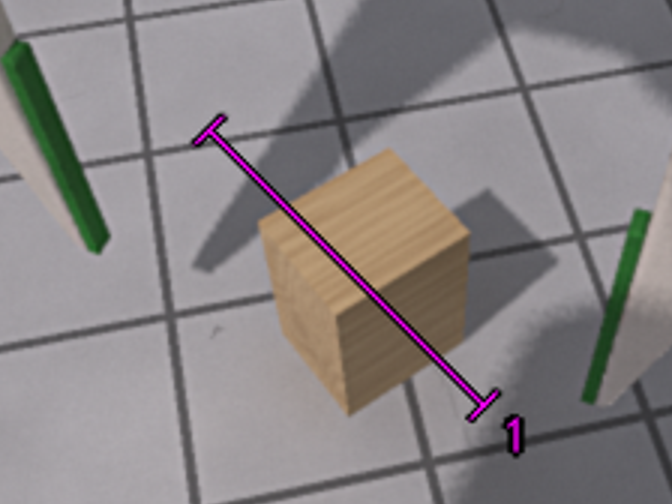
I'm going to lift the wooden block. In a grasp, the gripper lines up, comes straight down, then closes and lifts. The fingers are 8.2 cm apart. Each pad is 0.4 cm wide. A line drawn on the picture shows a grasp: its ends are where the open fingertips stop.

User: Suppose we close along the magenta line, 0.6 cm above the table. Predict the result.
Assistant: It's held firmly, and lifts cleanly.
